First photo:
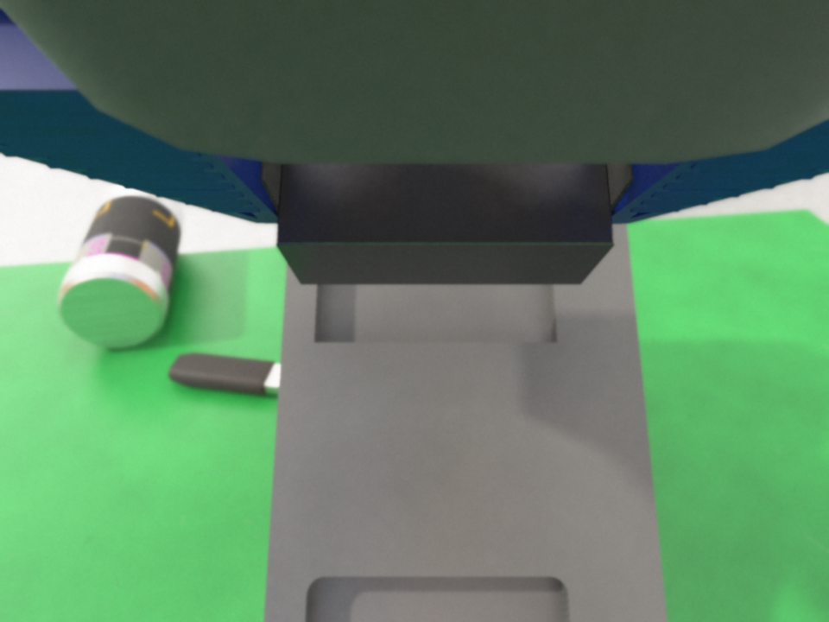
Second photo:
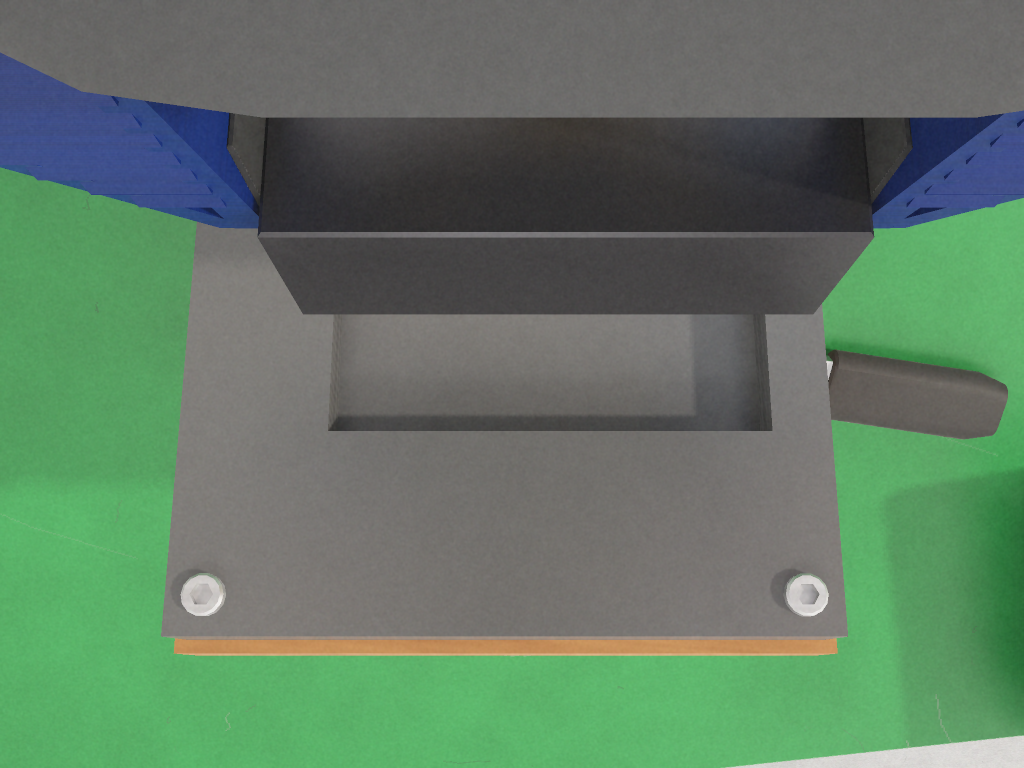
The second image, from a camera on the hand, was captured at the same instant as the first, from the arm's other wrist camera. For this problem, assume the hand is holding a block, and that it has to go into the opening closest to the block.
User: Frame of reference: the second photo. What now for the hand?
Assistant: It's lined up and straight, so slide it straight in.
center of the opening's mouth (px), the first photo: (435, 281)
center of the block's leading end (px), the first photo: (440, 225)
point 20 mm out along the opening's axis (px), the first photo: (437, 254)
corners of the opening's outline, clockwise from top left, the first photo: (319, 223), (549, 223), (557, 342), (314, 342)
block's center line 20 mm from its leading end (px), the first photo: (443, 177)
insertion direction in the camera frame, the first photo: [0.00, 0.27, 0.96]
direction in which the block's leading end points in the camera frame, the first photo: [0.00, 0.27, 0.96]
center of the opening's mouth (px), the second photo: (549, 319)
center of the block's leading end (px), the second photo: (557, 206)
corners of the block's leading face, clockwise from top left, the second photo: (315, 104), (796, 104), (812, 315), (303, 315)
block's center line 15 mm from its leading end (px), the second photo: (561, 142)
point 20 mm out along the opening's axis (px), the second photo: (553, 268)
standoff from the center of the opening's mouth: 37.7 mm
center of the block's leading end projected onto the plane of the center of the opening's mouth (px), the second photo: (548, 317)
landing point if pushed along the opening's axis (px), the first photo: (435, 282)
